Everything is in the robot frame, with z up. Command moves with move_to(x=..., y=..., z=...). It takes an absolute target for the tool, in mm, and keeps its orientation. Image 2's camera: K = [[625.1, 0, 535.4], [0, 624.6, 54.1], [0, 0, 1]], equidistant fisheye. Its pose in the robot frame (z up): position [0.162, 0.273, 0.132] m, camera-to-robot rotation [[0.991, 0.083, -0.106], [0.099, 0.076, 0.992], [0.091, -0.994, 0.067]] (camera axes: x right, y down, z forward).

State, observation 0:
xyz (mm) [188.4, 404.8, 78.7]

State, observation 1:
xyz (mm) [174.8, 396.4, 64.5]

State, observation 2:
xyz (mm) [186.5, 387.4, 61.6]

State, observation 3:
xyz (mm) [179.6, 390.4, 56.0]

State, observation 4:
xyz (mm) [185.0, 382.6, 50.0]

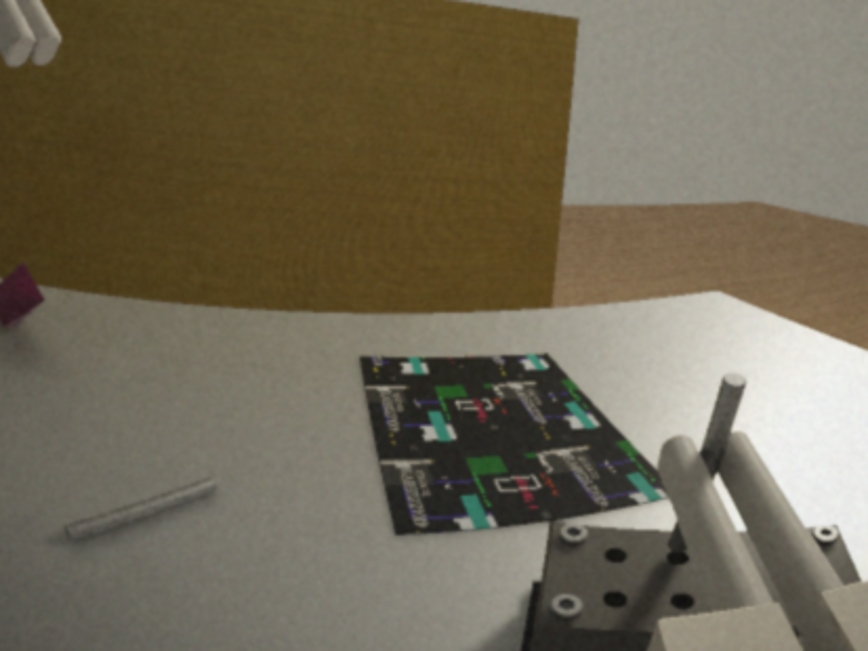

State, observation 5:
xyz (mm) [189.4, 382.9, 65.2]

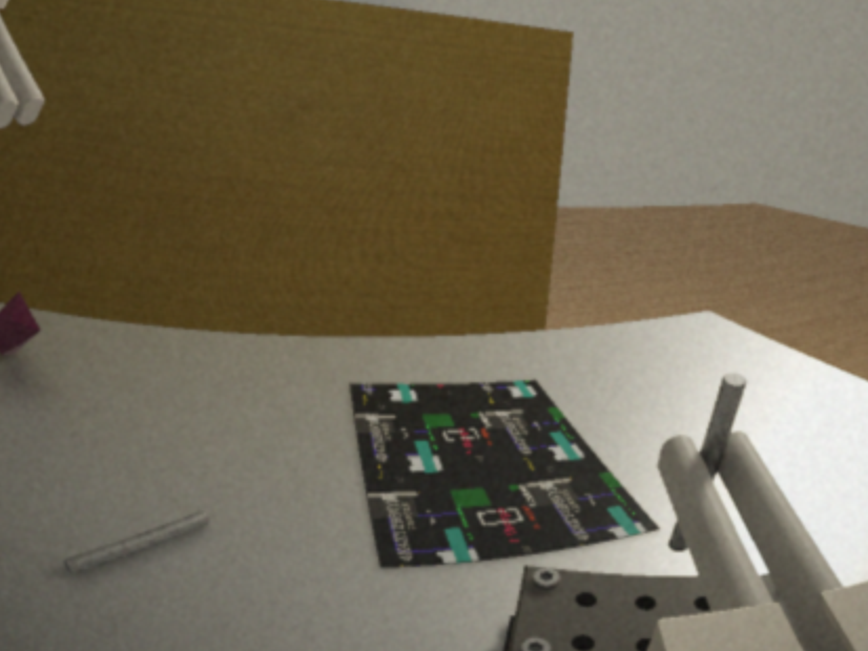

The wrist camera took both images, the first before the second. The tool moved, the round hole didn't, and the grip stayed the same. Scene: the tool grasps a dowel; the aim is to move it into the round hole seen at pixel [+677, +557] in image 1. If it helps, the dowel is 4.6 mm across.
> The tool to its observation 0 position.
move_to(x=188.4, y=404.8, z=78.7)
